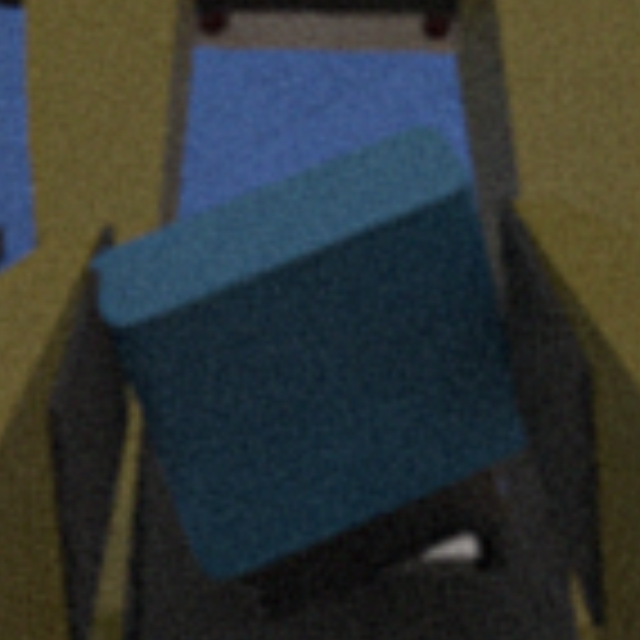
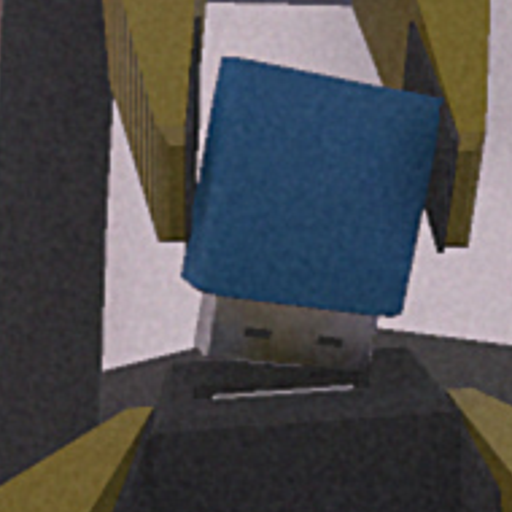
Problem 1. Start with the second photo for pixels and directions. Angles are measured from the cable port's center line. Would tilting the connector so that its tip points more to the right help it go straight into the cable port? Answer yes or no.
yes
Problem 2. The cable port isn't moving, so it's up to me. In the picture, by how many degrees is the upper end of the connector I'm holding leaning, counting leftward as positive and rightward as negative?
-14°
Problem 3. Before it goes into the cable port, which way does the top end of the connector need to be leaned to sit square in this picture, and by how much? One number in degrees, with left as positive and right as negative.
14°
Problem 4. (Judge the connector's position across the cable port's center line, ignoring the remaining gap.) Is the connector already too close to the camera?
No
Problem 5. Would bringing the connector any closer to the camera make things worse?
No
